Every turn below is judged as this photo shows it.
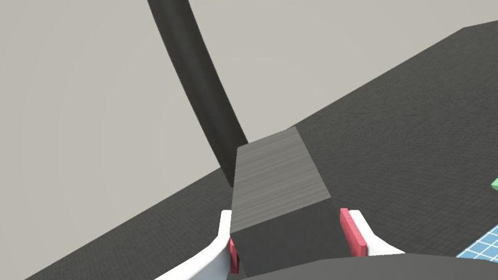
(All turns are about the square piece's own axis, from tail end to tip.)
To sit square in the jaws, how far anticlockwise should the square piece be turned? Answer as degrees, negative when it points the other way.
-20.9
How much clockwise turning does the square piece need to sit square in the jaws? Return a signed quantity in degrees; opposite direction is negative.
20.9
